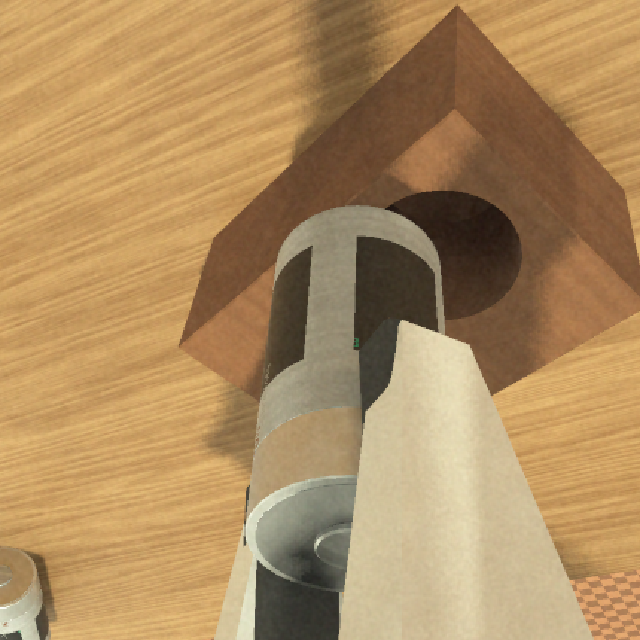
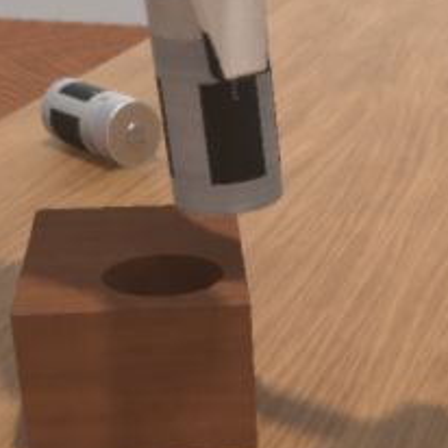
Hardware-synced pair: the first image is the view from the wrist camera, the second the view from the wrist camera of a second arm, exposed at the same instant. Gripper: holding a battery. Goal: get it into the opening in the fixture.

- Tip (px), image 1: (358, 273)
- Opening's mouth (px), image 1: (440, 259)
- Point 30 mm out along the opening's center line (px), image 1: (436, 378)
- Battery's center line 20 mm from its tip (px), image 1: (356, 363)
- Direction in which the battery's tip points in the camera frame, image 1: [0.02, -0.77, 0.64]
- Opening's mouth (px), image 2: (162, 274)
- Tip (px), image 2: (229, 197)
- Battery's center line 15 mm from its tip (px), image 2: (221, 134)
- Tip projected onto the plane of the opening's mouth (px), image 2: (233, 269)
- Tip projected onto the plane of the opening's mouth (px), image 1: (367, 207)

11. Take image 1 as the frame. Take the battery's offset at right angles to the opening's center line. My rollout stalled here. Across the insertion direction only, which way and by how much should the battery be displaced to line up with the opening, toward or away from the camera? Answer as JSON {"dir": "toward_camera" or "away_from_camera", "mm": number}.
{"dir": "away_from_camera", "mm": 10.0}

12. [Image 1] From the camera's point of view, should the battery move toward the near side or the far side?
Toward the far side.

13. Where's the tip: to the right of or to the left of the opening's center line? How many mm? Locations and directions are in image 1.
13.7 mm left

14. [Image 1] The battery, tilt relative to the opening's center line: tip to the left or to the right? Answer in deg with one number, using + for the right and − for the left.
-4

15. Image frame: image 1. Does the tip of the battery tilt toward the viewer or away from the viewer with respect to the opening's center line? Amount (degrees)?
1 degree toward
